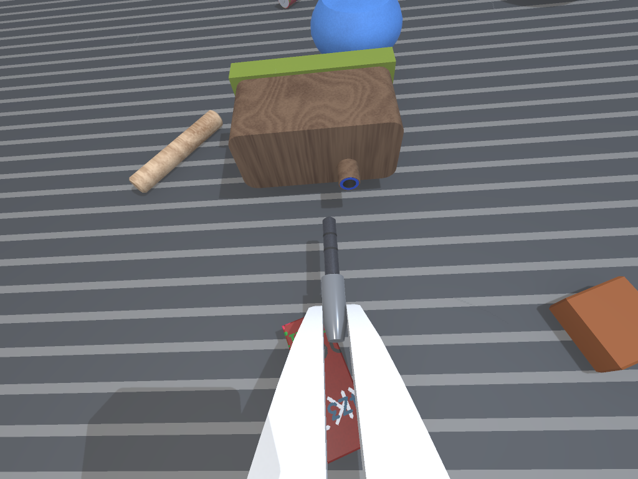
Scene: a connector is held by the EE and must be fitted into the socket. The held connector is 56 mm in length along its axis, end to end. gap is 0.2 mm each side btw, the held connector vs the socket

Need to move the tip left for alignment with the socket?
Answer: No

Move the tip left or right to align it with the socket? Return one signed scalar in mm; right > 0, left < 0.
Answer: 11.4

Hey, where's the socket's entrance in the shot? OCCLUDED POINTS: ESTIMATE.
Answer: (349, 183)

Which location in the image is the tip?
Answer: (328, 219)

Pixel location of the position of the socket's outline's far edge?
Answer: (349, 187)

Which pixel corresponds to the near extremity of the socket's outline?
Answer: (349, 179)

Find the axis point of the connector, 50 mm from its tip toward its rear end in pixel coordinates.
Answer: (335, 325)

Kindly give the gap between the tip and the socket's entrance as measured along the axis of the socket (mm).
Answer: 20.2 mm

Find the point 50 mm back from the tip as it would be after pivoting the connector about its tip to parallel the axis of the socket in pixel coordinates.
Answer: (335, 326)

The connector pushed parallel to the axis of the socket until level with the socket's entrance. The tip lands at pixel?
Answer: (326, 185)
